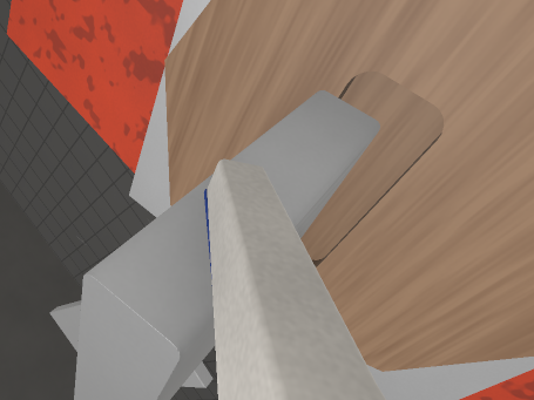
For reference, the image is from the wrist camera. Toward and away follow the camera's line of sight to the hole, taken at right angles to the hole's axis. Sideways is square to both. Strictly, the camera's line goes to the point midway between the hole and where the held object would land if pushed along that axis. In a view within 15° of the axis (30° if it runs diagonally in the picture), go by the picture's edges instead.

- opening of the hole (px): (330, 187)
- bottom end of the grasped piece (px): (296, 191)
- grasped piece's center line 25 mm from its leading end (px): (244, 246)
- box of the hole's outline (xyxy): [250, 61, 457, 275]
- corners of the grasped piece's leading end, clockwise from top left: (319, 86), (384, 124), (280, 266), (238, 236)
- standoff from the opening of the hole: 10.5 mm
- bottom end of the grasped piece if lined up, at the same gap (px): (315, 205)
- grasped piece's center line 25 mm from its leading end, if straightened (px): (247, 241)
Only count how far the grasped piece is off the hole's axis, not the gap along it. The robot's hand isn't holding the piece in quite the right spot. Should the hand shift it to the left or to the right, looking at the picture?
It should shift it to the right.
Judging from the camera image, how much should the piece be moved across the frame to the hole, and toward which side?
5.5 mm toward the right
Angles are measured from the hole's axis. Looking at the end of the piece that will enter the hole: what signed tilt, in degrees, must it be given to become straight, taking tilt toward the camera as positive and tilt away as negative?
-3°
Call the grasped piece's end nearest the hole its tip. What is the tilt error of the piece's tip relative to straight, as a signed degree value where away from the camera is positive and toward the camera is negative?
-3°
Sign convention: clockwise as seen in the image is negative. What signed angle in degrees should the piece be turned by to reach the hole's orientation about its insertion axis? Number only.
-2
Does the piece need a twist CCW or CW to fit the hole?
It needs a 2° twist CW.
